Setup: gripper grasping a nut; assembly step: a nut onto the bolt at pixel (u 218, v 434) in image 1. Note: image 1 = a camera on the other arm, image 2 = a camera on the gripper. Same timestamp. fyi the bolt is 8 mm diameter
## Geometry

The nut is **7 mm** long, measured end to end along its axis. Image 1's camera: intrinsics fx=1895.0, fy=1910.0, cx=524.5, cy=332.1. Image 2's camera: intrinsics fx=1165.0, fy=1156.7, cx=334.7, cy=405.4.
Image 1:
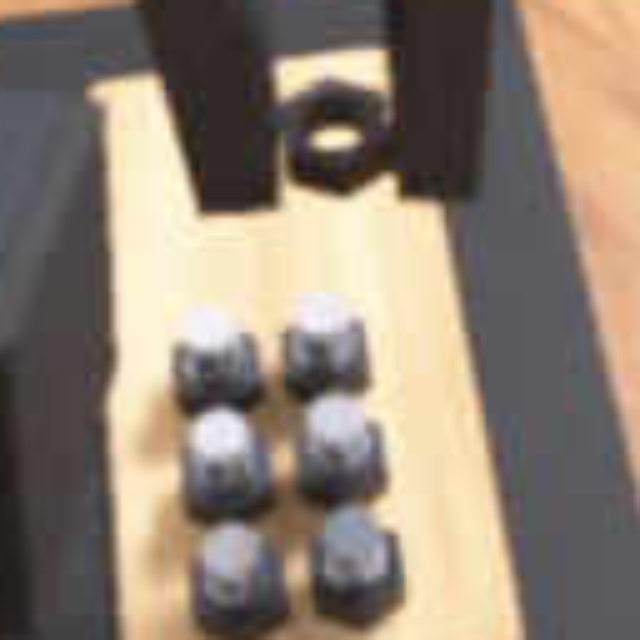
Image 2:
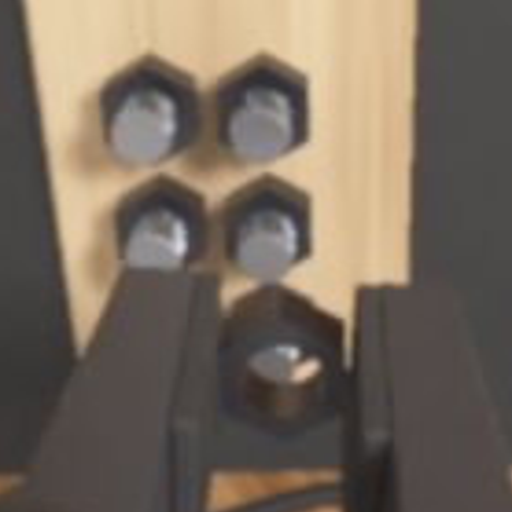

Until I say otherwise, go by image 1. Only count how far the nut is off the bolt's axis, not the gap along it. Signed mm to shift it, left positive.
20.3 mm

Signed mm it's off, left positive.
-20.3 mm

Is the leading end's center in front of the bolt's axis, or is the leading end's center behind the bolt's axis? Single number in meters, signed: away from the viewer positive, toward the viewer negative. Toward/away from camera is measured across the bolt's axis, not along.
0.0095

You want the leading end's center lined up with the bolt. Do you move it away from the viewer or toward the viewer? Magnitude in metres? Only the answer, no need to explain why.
0.0095 m toward

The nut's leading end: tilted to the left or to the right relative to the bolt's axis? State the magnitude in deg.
0°
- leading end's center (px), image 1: (337, 157)
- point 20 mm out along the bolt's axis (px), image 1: (200, 348)
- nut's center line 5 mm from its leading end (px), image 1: (334, 129)
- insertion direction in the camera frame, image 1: [-0.01, 0.58, 0.81]
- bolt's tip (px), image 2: (152, 261)
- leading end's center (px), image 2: (284, 348)
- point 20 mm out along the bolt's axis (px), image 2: (132, 332)
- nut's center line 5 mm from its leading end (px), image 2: (283, 373)
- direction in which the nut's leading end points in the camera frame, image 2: [-0.01, -0.55, 0.83]
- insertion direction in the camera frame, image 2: [-0.01, -0.55, 0.83]
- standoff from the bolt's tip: 0.0413 m
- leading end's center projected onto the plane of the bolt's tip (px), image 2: (293, 194)
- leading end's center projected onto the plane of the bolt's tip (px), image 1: (357, 353)

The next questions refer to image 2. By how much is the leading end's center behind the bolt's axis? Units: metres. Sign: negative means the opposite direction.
-0.0141

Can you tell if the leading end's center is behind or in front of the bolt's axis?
in front

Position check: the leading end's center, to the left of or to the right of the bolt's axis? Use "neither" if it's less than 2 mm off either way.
right
